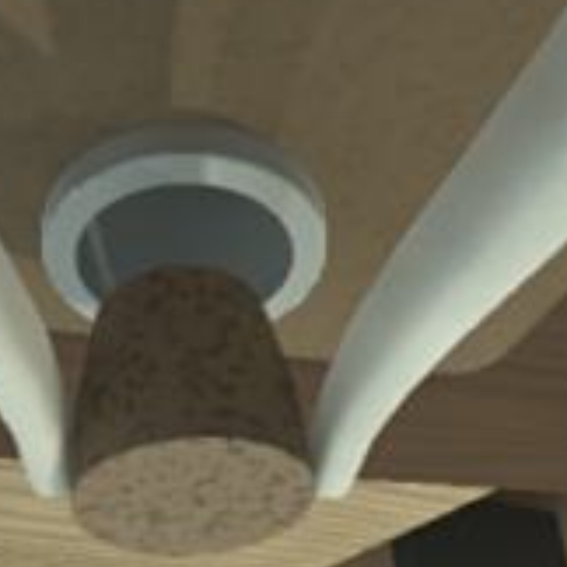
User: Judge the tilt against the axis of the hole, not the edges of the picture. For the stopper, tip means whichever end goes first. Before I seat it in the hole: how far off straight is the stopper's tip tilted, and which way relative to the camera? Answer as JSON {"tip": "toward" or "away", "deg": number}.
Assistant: {"tip": "away", "deg": 4.6}
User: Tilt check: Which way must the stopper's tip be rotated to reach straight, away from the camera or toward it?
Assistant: The tip must be rotated 4.6° toward the camera.
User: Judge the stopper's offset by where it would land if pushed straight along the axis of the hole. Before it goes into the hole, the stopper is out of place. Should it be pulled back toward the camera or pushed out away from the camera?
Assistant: Pulled back
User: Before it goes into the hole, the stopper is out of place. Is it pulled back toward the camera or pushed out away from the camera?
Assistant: Pushed out
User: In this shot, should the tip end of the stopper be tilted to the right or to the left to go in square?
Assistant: It should be tilted to the right.
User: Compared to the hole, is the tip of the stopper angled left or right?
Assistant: Left.
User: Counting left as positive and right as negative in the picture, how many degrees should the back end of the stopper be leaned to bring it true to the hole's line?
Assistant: 3.3°
